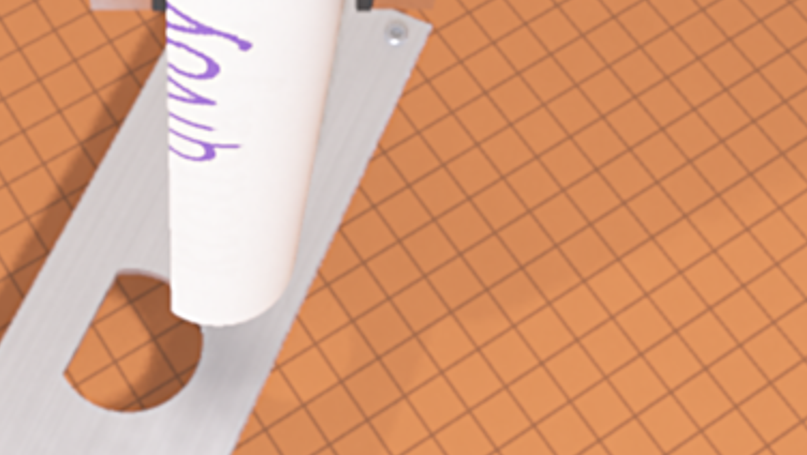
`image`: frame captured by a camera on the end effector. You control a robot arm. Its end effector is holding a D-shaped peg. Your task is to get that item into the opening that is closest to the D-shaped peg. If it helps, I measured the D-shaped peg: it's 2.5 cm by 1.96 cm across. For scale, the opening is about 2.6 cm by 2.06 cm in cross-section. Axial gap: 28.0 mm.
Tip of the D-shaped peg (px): (217, 249)
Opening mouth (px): (129, 339)
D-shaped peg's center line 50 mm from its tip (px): (225, 113)
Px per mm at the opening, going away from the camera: 5.6
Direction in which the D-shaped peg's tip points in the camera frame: [0.00, 0.47, 0.88]
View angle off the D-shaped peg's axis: 21°
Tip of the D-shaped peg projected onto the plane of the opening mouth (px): (214, 305)

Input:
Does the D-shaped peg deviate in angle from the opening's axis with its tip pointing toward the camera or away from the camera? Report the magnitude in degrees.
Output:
0°

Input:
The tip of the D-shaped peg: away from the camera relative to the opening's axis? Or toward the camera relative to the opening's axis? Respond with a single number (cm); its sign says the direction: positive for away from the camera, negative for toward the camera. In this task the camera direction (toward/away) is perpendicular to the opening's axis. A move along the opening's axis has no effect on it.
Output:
+0.57

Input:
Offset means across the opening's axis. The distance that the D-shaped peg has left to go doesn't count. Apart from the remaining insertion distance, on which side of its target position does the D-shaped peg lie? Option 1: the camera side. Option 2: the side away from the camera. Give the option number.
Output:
2

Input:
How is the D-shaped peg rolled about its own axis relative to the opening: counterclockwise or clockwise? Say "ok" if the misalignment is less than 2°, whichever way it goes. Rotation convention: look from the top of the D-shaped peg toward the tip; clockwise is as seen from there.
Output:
Counterclockwise

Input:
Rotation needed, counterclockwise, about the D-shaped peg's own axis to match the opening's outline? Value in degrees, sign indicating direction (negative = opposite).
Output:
-26

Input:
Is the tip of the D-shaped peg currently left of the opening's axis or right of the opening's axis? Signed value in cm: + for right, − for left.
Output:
+1.50

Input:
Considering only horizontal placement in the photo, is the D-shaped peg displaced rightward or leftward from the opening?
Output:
It's displaced rightward.
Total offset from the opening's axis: 1.60 cm
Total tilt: 0°
